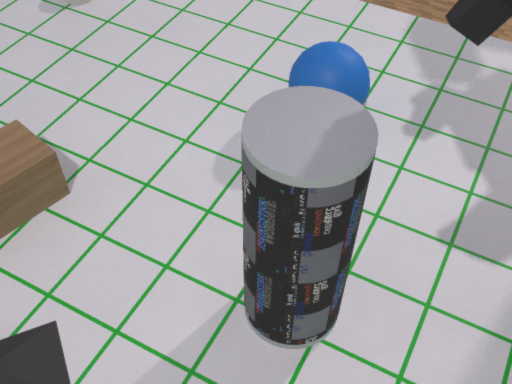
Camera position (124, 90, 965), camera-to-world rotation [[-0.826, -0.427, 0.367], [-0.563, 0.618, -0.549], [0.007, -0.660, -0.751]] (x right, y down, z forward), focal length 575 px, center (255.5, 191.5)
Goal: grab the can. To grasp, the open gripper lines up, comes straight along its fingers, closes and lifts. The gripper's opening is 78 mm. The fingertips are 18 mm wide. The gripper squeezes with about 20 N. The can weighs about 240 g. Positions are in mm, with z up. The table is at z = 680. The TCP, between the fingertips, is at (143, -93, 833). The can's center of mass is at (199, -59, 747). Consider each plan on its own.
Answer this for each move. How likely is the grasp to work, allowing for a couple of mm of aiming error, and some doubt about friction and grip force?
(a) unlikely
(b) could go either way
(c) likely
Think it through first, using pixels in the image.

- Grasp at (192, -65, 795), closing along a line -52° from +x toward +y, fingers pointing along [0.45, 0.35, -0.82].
Open fingertips: (316, 101) and (342, 238)
Their height above the table: 115 mm
Way in: clear.
The fingers overlap it by 25 mm from their tips.
Width at the pads: 52 mm
Once gripped, the pads press on it about 5° from head-on.
Weight: about 240 g
Center of mass: (298, 233)
The pads can hold that.
Answer: c

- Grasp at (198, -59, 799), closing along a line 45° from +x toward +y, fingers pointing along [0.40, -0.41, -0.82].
Open fingertips: (214, 169) and (400, 146)
Their height above the table: 119 mm
Way in: clear.
The fingers overlap it by 25 mm from their tips.
Width at the pads: 52 mm
Once gripped, the pads press on it head-on.
Weight: about 240 g
Center of mass: (298, 233)
The pads can hold that.
Answer: c

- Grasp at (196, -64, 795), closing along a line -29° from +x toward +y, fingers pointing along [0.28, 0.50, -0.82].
Open fingertips: (274, 104) and (372, 225)
Their height above the table: 115 mm
Way in: clear.
The fingers overlap it by 27 mm from their tips.
Width at the pads: 52 mm
Once gripped, the pads press on it head-on.
Weight: about 240 g
Center of mass: (298, 233)
The pads can hold that.
Answer: c

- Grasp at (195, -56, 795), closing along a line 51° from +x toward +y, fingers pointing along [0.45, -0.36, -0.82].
Open fingertips: (217, 192) and (396, 152)
Their height above the table: 115 mm
Way in: clear.
The fingers overlap it by 28 mm from their tips.
Width at the pads: 52 mm
Once gripped, the pads press on it head-on.
Weight: about 240 g
Center of mass: (298, 233)
The pads can hold that.
Answer: c

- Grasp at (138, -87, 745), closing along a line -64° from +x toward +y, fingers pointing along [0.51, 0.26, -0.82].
Open fingertips: (447, 331) and (435, 194)
Their height above the table: 65 mm
Way in: clear.
Between the pads: nothing. They close 40 mm to the side of it.
Answer: a

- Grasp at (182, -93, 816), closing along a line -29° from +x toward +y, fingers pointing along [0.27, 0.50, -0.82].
Open fingertips: (336, 44) and (450, 155)
Their height above the table: 136 mm
Way in: clear.
Between the pads: nothing. They close 8 mm short of it.
Answer: a

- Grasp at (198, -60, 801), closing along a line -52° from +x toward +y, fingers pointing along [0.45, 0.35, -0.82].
Open fingertips: (300, 91) and (324, 228)
Their height above the table: 121 mm
Way in: clear.
The fingers overlap it by 22 mm from their tips.
Width at the pads: 52 mm
Once gripped, the pads press on it head-on.
Weight: about 240 g
Center of mass: (298, 233)
The pads can hold that.
Answer: c
